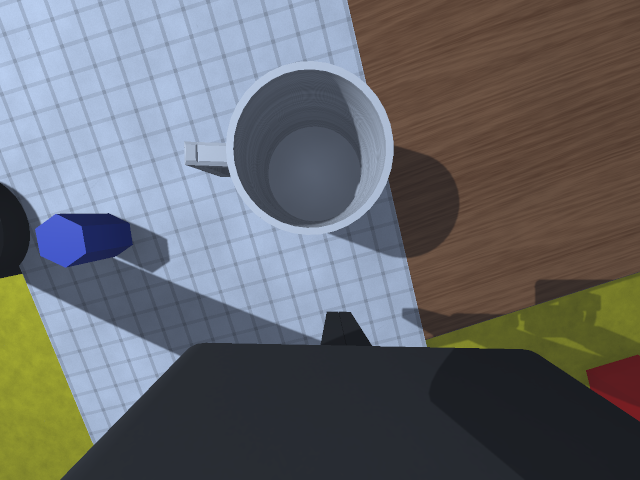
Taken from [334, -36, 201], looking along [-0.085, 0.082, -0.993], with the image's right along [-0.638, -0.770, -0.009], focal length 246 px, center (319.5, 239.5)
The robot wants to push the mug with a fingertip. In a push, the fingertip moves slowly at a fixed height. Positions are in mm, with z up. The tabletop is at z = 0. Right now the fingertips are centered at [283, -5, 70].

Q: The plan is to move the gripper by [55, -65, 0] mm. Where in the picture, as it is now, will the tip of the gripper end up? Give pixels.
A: [369, 162]

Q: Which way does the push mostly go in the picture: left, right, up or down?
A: up

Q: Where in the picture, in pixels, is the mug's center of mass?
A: [304, 168]

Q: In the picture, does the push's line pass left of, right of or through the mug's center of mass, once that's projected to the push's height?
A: Right of it

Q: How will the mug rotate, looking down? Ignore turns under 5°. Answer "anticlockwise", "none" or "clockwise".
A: anticlockwise
